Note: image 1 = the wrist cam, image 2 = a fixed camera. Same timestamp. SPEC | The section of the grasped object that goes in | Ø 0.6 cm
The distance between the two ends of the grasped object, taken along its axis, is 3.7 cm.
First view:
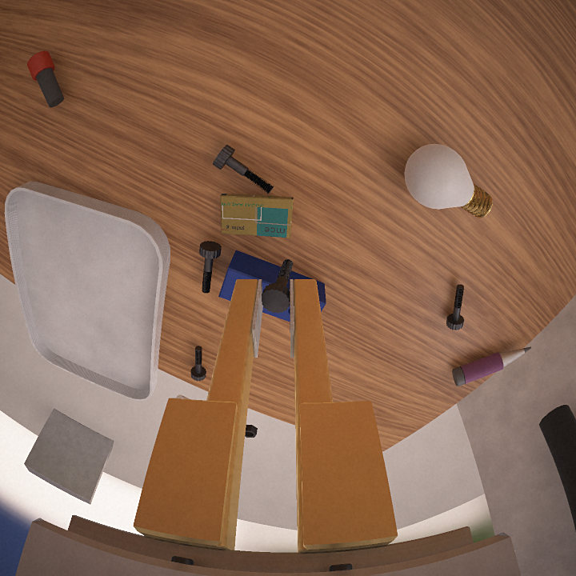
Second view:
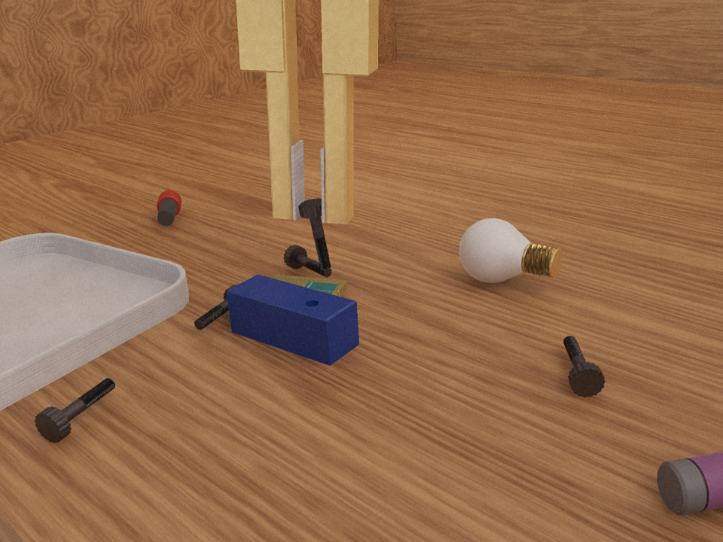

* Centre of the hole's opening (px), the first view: (293, 311)
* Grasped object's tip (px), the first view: (288, 263)
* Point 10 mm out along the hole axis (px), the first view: (292, 321)
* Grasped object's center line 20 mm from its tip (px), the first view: (281, 282)
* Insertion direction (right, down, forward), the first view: [0.05, -0.55, 0.83]
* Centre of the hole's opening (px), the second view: (311, 303)
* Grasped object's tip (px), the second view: (325, 268)
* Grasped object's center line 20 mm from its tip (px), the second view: (318, 233)
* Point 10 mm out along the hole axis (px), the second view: (310, 284)
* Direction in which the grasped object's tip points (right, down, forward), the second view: [0.17, 0.90, 0.40]
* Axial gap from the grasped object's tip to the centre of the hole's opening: 2.4 mm
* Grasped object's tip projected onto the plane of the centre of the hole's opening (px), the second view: (326, 272)
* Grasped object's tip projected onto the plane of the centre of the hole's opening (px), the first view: (288, 261)

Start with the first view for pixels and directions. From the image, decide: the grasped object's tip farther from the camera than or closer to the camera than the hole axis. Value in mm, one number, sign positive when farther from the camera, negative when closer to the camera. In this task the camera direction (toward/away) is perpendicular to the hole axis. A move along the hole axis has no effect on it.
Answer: -36.2

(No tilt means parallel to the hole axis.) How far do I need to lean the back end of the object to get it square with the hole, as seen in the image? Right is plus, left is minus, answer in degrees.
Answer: 7°

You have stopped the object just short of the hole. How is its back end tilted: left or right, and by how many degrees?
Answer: Left, 7°

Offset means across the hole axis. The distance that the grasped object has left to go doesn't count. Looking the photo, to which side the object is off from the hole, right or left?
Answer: Left

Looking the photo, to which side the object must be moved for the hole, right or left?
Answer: Right
